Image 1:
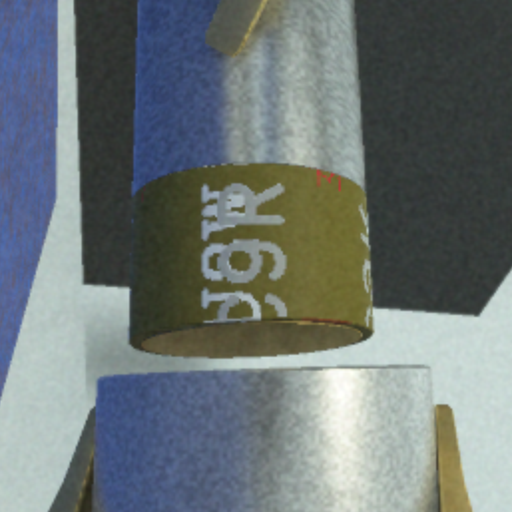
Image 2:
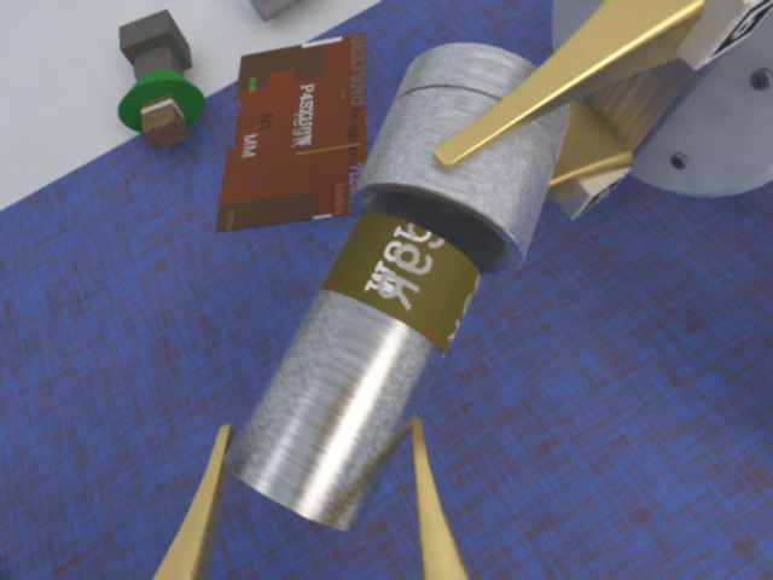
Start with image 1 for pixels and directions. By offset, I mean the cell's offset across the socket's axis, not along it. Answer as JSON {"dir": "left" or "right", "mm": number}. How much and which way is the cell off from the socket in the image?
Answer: {"dir": "left", "mm": 2.0}
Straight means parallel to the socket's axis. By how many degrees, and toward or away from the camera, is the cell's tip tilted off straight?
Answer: 5.9 degrees, toward the camera.
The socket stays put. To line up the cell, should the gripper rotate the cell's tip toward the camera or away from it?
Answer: Rotate the tip 5.9° away from the camera.
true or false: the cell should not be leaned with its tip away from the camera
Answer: false
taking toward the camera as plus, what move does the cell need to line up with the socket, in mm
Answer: +2.6 mm
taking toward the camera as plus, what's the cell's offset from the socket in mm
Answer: -2.6 mm
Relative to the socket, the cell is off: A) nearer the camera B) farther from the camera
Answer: B
